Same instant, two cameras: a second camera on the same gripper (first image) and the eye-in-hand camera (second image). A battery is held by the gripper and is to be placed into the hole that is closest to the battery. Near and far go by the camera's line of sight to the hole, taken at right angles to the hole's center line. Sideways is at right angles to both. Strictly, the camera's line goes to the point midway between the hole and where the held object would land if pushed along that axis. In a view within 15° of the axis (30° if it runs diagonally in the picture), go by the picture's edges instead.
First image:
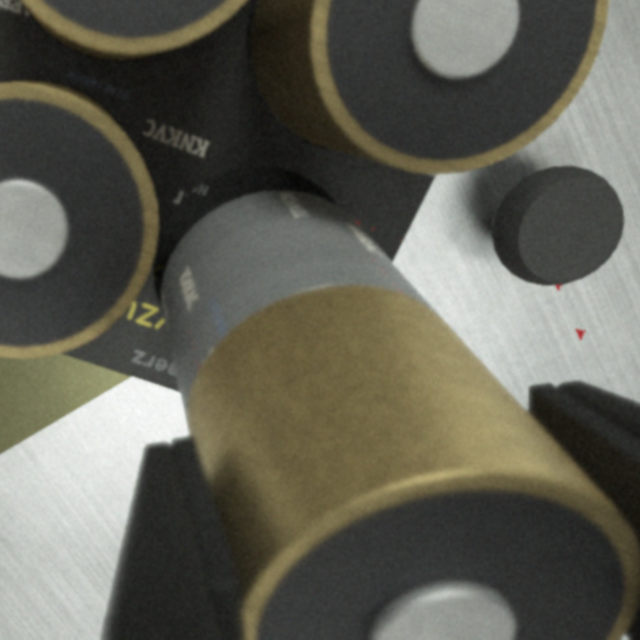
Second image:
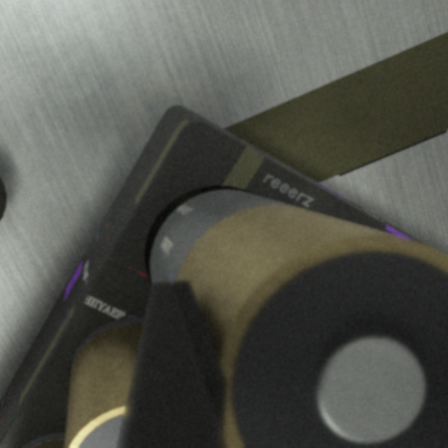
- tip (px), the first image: (266, 291)
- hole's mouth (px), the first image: (253, 268)
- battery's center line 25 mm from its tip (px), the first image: (312, 382)
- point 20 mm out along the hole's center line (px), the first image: (285, 303)
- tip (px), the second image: (224, 264)
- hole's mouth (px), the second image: (214, 253)
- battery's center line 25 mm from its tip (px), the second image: (260, 295)
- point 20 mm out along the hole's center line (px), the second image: (234, 290)
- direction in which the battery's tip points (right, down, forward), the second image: [-0.05, -0.11, 0.99]
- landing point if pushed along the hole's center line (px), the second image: (215, 248)
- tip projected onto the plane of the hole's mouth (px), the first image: (253, 275)
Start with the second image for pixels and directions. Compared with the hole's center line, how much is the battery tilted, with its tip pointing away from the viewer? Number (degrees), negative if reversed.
9
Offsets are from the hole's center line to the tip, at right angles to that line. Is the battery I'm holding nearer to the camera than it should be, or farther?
It's nearer than it should be.
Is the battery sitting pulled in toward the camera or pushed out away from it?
Pulled in toward the camera, 1 mm.
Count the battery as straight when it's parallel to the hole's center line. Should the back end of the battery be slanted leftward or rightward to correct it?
It should be slanted leftward.
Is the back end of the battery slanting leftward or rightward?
It slants rightward.
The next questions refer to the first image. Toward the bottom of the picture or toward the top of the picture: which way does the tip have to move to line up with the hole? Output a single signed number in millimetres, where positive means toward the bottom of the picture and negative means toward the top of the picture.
-1
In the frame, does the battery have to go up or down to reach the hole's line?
It has to go up in the frame.
